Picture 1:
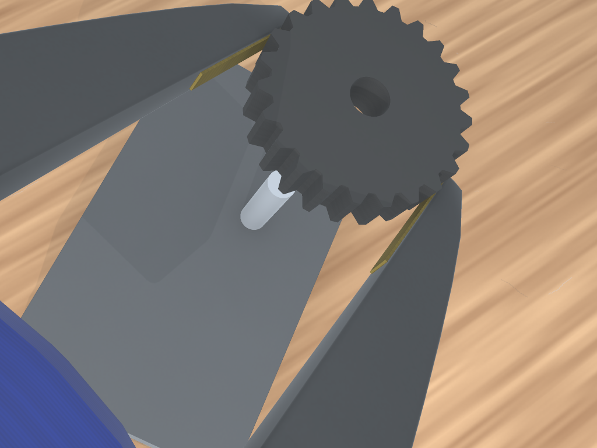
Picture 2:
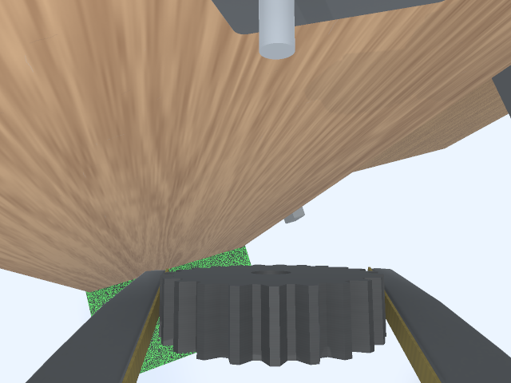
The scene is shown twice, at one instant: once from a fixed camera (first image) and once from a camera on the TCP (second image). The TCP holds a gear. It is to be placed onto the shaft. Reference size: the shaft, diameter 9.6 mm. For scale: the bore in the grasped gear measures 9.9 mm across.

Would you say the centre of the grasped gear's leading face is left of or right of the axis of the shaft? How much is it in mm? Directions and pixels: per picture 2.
2.2 mm left
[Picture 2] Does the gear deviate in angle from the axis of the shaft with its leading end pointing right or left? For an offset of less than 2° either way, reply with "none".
none
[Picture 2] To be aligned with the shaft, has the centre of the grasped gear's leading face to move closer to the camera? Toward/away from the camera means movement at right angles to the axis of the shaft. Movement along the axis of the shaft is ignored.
No
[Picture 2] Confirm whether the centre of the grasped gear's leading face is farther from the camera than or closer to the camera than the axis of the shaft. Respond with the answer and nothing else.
Closer
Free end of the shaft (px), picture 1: (282, 183)
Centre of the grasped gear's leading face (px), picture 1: (347, 121)
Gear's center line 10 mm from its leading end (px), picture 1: (364, 103)
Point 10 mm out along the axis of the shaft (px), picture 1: (291, 172)
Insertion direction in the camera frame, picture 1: [-0.31, 0.29, 0.91]
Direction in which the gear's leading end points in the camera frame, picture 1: [-0.31, 0.29, 0.91]
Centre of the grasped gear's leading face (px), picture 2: (270, 272)
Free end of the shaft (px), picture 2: (277, 51)
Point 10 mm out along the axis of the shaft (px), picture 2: (277, 87)
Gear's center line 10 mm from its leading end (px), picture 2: (271, 315)
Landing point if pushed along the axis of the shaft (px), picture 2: (268, 43)
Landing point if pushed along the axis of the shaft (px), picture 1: (278, 198)
